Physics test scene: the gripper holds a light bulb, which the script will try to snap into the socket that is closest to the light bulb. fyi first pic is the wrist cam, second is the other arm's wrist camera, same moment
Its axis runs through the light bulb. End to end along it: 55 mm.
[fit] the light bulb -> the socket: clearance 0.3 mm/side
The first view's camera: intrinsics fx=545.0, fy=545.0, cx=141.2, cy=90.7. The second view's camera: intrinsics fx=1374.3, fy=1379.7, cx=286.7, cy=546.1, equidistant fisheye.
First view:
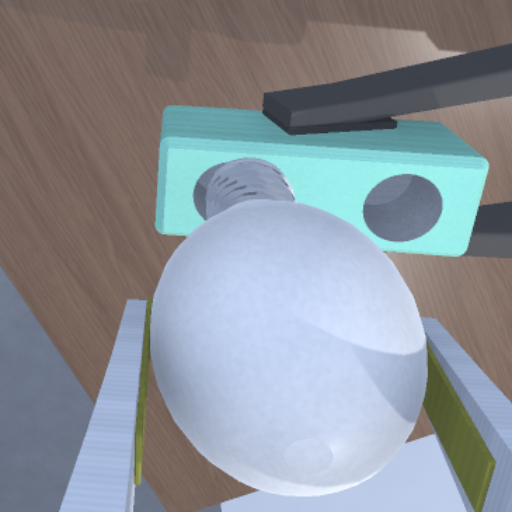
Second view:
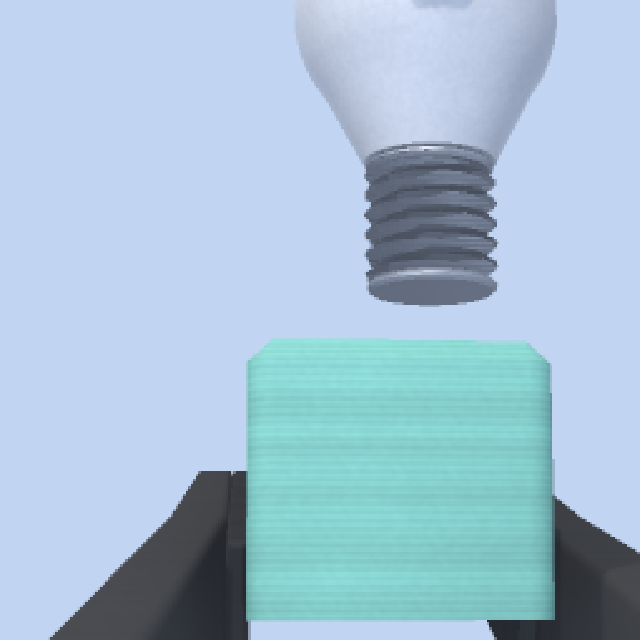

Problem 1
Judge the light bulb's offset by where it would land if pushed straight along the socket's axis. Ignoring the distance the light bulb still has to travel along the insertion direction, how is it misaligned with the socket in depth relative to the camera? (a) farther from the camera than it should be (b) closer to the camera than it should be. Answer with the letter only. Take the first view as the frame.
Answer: b

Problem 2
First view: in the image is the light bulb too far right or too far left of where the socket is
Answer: too far right
